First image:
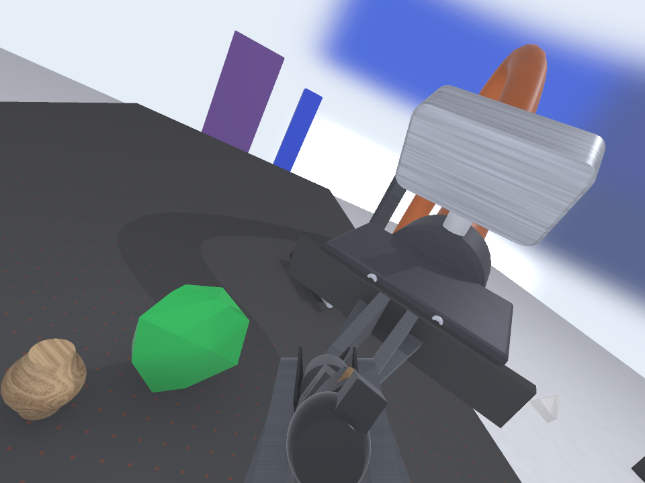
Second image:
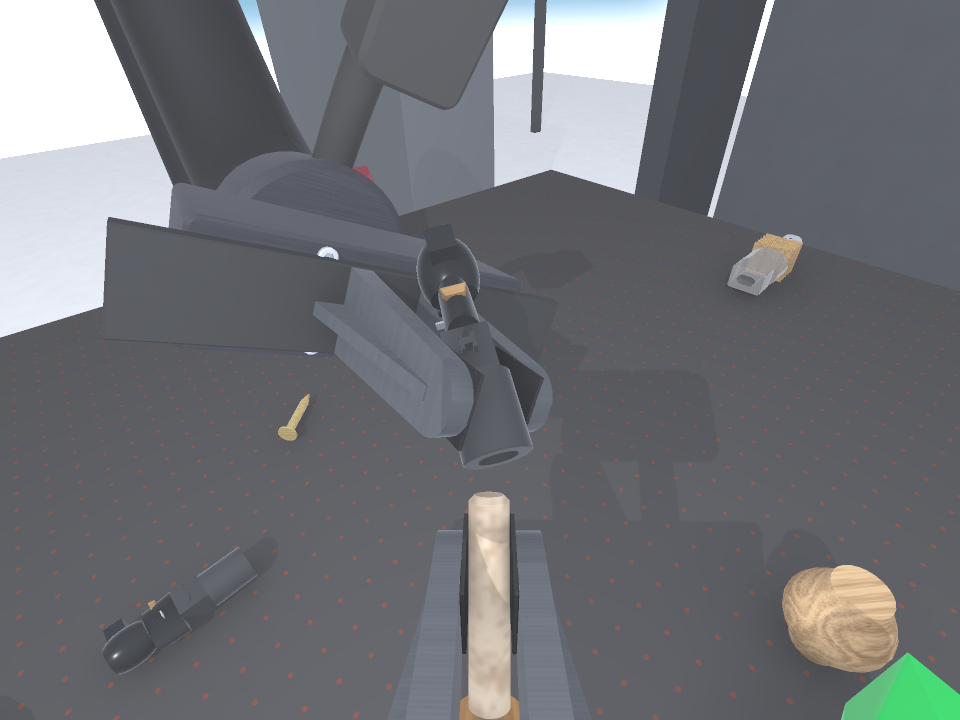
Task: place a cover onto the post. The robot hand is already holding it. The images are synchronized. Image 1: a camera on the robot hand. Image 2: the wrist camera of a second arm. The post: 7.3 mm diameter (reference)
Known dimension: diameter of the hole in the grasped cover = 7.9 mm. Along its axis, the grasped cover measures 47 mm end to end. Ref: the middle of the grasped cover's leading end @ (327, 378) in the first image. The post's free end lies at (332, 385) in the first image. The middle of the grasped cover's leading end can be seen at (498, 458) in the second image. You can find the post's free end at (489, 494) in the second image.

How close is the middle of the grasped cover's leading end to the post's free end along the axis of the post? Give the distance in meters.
0.006 m
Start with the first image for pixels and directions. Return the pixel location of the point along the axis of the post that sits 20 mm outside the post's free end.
(333, 369)
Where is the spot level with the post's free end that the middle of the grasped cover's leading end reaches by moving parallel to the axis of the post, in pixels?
(327, 382)
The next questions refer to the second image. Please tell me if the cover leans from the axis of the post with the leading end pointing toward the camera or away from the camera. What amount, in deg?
toward, 19°
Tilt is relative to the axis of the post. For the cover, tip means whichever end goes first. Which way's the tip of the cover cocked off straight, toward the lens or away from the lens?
Toward
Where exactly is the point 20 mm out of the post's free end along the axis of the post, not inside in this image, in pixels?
(488, 383)
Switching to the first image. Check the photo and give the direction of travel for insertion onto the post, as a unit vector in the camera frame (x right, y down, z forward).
[0.01, 0.57, 0.82]
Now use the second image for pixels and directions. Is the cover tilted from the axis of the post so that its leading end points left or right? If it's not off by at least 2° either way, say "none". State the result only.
right
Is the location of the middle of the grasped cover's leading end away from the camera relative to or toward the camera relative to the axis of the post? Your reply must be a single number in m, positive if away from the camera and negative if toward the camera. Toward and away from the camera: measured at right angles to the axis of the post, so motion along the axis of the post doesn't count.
0.000
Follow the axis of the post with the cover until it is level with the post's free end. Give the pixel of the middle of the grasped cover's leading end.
(498, 493)
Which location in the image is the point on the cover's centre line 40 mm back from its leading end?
(449, 279)
